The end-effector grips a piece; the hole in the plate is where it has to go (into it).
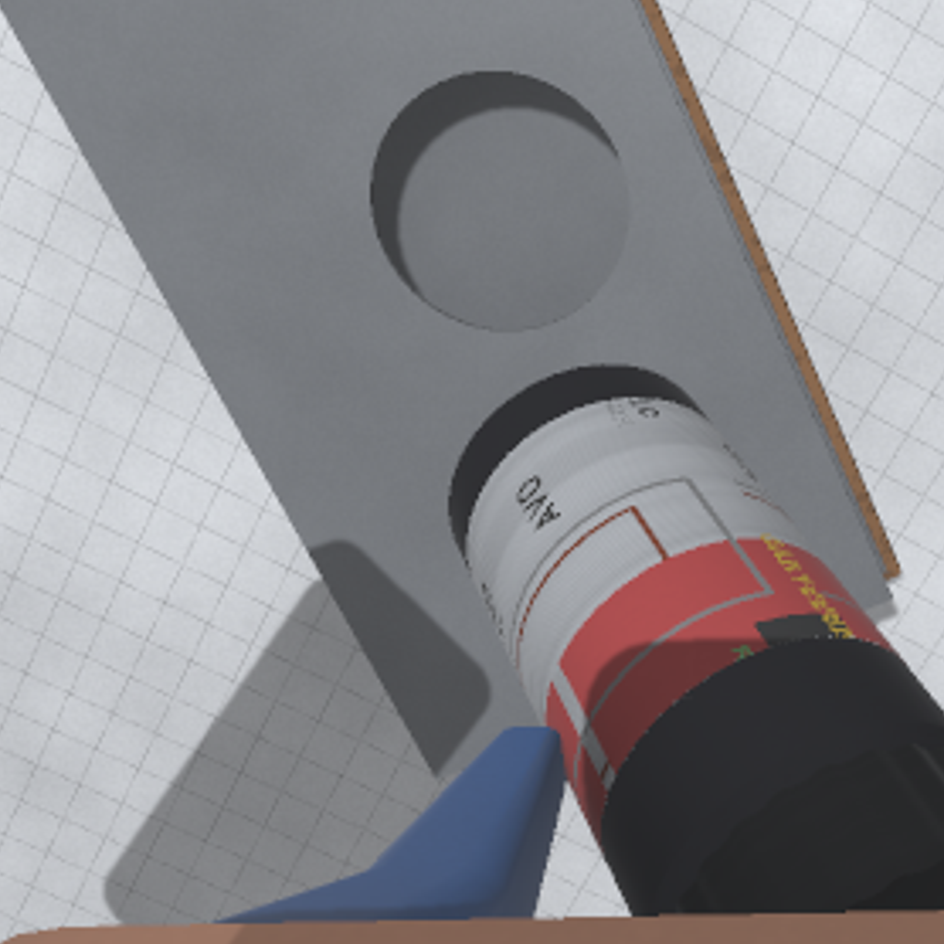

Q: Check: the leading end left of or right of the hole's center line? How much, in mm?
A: right, 18.8 mm

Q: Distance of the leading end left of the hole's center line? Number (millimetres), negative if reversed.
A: -18.8

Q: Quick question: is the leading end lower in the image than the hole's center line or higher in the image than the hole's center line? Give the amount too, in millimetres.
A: lower, 27.4 mm

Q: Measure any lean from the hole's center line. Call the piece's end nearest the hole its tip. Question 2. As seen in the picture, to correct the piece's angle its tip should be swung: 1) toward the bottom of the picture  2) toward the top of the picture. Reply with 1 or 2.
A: 1

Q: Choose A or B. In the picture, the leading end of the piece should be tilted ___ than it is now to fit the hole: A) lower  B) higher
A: A

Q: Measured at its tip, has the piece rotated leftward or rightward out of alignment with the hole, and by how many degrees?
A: Leftward, 26°

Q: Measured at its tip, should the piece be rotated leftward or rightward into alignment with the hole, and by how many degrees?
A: Rightward, 26°

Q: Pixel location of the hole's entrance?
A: (500, 204)

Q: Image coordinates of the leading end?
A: (580, 477)

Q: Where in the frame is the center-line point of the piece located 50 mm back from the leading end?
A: (751, 749)

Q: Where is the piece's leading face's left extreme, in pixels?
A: (462, 509)

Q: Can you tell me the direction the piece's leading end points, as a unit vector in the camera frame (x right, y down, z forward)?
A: [-0.45, -0.52, 0.73]

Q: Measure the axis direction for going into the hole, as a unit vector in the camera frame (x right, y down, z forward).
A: [-0.02, -0.28, 0.96]

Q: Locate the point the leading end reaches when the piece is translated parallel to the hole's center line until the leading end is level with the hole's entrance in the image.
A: (626, 374)

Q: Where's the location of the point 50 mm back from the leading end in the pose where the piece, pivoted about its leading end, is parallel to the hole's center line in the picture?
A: (502, 647)
